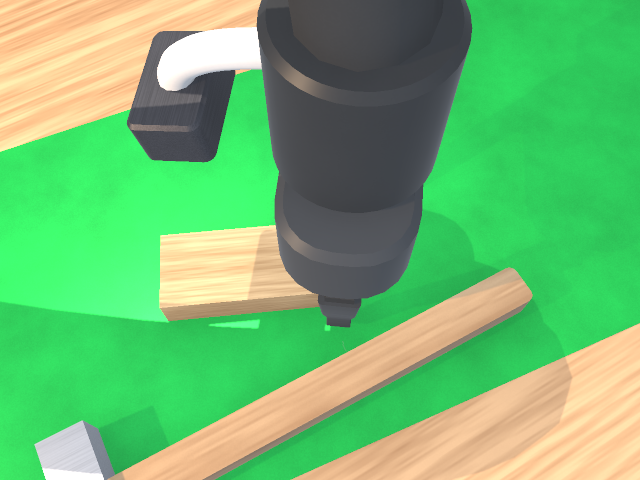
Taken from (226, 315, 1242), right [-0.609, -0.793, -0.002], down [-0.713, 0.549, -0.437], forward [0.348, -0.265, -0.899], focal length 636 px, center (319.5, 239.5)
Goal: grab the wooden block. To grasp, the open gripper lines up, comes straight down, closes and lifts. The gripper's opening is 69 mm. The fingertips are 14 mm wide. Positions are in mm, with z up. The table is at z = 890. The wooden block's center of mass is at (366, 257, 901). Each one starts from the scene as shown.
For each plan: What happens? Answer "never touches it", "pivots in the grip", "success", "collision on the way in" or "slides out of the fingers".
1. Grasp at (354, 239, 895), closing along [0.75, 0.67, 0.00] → collision on the way in
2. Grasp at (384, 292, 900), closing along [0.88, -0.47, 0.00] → success
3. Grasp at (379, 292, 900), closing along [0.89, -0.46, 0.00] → success
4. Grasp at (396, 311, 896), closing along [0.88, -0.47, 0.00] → never touches it
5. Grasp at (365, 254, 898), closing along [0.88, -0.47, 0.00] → success
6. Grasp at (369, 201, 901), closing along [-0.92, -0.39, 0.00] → slides out of the fingers
